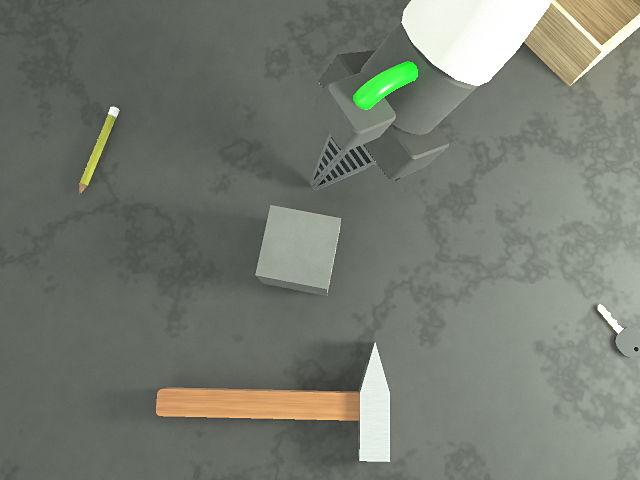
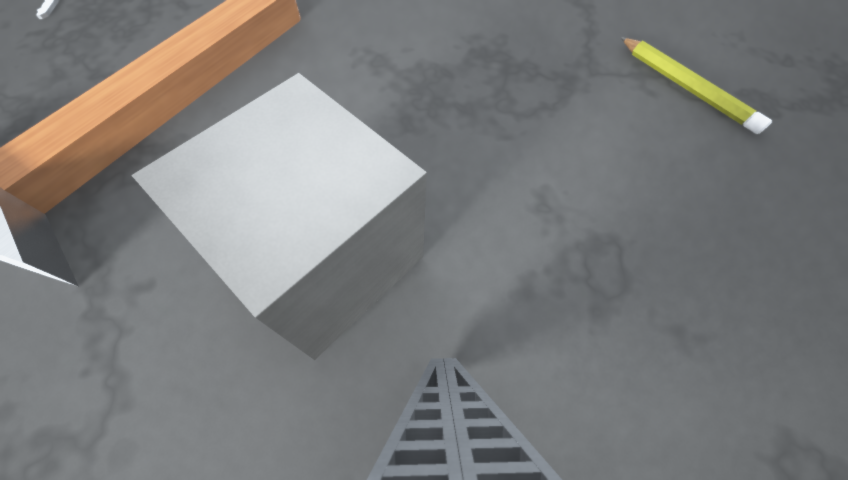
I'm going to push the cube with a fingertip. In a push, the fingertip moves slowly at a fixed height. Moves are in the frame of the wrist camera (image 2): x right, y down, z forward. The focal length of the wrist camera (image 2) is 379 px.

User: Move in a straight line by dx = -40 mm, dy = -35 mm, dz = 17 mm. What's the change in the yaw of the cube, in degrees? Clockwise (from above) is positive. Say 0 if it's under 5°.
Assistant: 0

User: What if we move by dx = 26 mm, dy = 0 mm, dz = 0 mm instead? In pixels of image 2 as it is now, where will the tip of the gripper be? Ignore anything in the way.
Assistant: (515, 370)

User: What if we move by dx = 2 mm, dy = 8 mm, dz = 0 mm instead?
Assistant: (449, 393)

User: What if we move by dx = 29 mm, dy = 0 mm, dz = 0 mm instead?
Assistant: (524, 370)

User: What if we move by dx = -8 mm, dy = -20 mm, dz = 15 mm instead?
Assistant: (420, 307)
